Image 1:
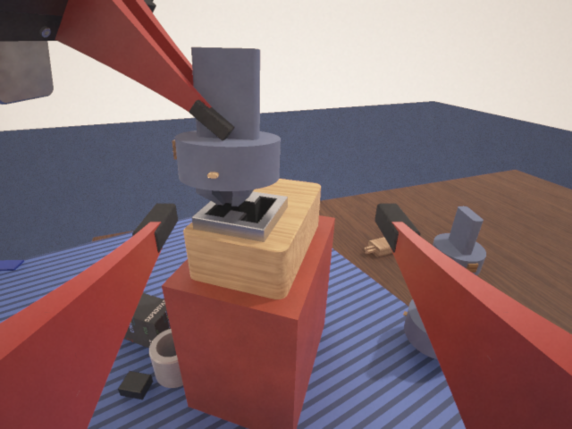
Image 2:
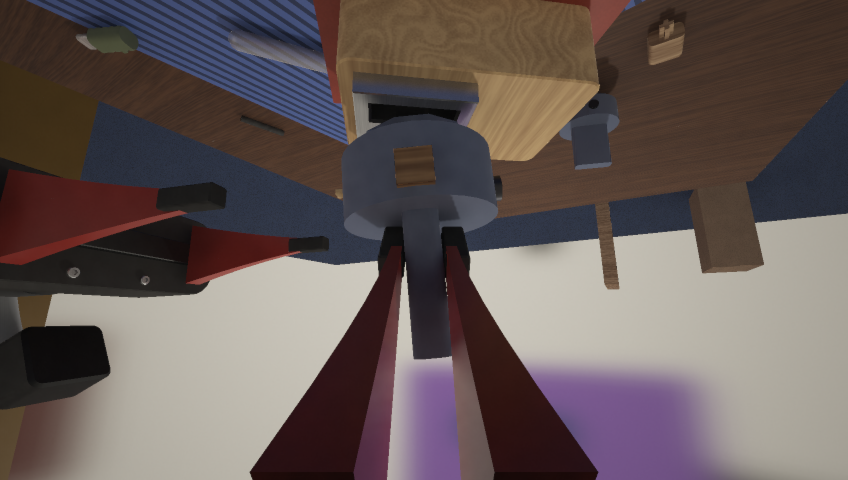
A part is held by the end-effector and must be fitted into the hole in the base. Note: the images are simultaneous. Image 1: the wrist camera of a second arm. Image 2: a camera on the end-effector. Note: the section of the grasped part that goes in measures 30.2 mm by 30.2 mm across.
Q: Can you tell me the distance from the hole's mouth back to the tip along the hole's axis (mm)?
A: 1.7 mm

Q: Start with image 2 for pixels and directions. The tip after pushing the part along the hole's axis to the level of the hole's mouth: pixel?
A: (412, 120)

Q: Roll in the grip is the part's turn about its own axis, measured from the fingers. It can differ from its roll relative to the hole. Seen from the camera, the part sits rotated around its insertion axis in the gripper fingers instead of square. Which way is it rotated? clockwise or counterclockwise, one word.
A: counterclockwise

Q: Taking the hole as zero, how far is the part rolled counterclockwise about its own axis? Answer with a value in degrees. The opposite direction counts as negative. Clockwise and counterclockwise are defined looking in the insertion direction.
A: 10

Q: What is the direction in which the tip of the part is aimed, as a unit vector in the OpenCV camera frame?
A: [-0.09, -0.97, 0.21]

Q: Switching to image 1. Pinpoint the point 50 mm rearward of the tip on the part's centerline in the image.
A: (227, 115)

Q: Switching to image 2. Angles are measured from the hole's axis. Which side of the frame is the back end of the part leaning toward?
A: Right

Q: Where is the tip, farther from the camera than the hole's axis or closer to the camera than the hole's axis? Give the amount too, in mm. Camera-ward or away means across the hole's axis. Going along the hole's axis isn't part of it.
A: closer, 7.8 mm

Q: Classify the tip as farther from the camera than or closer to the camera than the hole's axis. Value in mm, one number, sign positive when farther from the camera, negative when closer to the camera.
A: -7.8

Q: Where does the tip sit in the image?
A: (412, 124)

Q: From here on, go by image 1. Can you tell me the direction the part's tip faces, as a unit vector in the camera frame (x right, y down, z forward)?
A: [-0.03, 0.91, 0.40]

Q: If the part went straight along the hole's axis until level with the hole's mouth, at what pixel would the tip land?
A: (230, 204)

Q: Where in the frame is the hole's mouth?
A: (242, 206)

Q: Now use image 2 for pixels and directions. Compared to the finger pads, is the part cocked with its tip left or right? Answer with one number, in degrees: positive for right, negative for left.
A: -5

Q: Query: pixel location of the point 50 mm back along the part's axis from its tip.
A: (424, 254)

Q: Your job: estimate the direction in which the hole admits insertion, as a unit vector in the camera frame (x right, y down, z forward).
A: [0.00, -0.98, 0.22]

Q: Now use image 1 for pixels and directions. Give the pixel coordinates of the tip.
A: (230, 201)

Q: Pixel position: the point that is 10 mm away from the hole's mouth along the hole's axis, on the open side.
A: (241, 190)

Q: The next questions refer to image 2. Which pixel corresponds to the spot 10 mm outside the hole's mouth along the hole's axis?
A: (410, 154)

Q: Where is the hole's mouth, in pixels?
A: (410, 131)

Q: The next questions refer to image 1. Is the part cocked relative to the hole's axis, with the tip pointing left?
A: yes

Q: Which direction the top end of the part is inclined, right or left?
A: It is inclined to the right.
